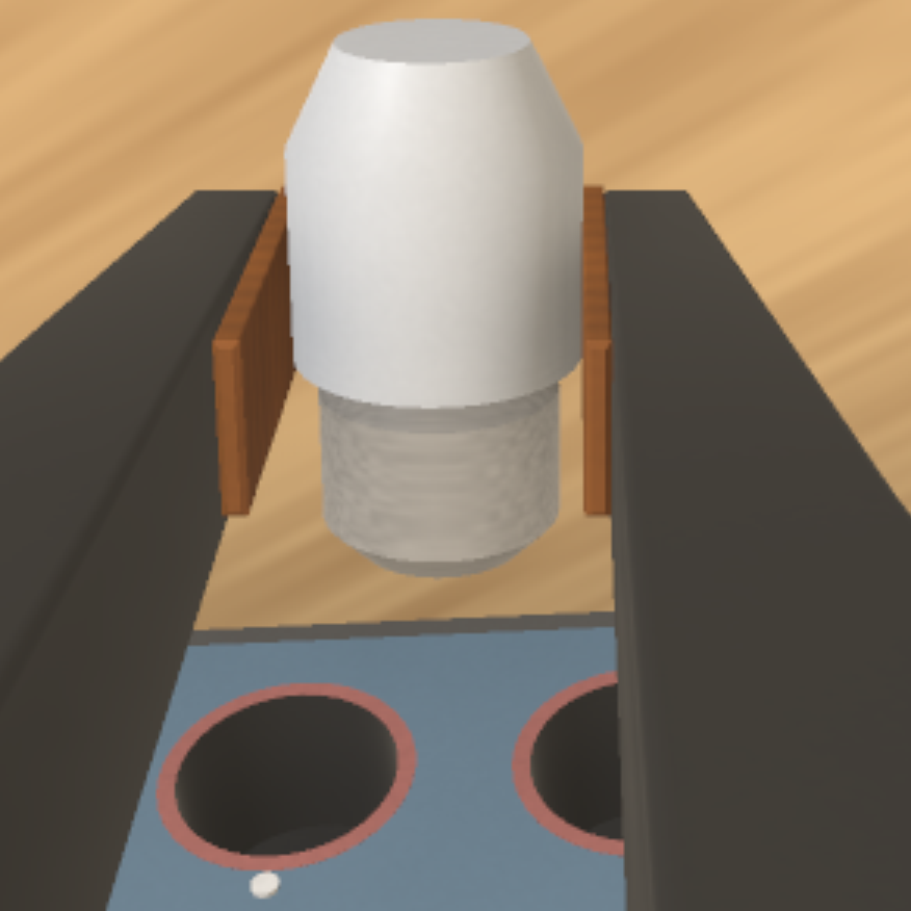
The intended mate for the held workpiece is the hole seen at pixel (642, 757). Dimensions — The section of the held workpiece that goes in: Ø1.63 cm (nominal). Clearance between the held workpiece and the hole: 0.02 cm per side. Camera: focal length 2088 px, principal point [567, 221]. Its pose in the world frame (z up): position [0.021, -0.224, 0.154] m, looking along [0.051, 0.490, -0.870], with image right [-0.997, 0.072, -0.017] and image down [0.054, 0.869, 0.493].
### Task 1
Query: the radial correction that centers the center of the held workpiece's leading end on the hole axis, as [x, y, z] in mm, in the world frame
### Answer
[-12.7, 0.0, 0.0]

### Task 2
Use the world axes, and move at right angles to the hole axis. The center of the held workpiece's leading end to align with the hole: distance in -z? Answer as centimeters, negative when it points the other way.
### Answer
0.0

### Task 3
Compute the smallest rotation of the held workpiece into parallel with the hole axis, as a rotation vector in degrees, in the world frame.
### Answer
[-11, 0, 4]

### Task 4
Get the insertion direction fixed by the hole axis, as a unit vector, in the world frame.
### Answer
[0.00, 1.00, 0.00]

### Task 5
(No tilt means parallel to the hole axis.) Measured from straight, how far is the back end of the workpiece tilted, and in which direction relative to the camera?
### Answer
11.0°, away from the camera

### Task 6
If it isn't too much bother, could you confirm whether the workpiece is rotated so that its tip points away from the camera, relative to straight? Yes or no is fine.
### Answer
No

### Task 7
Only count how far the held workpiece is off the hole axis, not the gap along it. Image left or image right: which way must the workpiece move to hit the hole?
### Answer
Image right

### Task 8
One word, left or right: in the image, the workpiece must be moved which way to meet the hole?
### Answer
right

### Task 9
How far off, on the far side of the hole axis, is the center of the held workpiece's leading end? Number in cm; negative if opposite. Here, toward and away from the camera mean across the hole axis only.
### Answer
0.1

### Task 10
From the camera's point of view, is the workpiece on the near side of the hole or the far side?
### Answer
The far side.
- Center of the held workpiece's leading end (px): [442, 539]
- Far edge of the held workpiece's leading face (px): [440, 503]
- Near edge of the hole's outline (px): [655, 841]
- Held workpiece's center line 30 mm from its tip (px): [433, 121]
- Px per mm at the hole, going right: 13.5
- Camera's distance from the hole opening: 15.9 cm
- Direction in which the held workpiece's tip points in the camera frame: [0.00, 0.95, 0.31]
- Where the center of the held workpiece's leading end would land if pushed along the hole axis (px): [471, 764]
